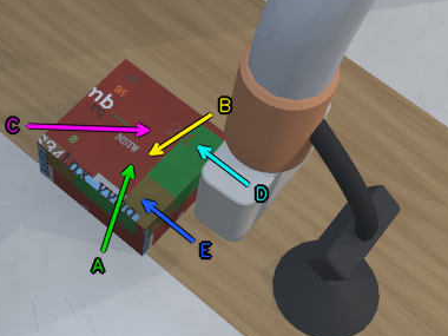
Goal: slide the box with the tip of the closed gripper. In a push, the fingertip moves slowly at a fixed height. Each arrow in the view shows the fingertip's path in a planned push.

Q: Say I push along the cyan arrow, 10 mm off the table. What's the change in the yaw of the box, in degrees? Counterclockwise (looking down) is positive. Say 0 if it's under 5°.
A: 16
